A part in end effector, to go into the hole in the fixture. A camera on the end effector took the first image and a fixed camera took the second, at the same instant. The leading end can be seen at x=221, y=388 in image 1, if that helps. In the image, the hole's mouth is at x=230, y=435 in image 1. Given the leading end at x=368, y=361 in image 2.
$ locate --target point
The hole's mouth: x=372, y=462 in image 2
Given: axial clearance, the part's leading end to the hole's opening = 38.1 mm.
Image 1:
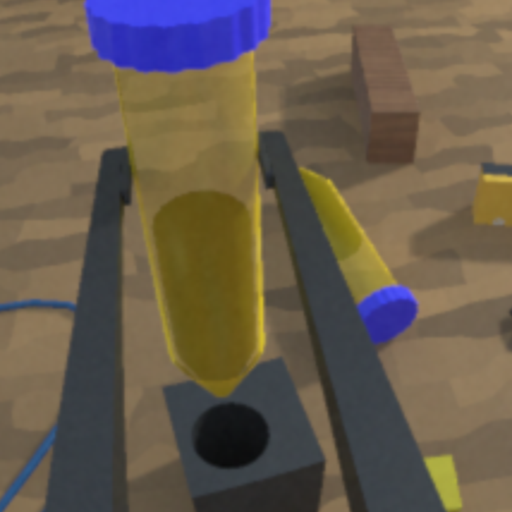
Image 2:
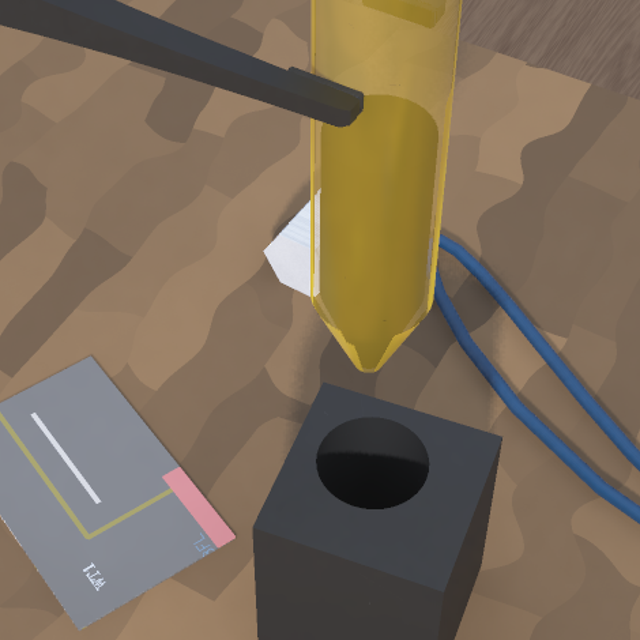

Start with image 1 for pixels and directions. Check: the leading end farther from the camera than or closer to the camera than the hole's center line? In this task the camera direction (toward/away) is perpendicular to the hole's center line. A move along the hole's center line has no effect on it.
Closer

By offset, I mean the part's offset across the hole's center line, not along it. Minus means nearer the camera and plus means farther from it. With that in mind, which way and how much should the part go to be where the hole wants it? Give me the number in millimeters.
+3.1 mm

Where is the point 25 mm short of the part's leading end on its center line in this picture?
x=215, y=342

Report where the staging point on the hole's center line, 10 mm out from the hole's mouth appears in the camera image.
x=228, y=422

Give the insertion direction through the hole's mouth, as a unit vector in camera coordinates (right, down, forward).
[0.05, 0.81, 0.58]

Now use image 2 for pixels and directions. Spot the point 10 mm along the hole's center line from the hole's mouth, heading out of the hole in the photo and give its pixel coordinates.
x=373, y=439

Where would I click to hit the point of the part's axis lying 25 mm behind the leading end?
x=371, y=291

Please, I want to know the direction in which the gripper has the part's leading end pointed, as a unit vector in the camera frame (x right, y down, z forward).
[0.03, 0.66, 0.75]

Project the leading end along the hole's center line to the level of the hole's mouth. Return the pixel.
x=363, y=454

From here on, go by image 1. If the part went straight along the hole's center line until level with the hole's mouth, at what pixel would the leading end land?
x=228, y=442

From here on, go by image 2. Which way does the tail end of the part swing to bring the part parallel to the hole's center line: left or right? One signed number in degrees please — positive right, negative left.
0
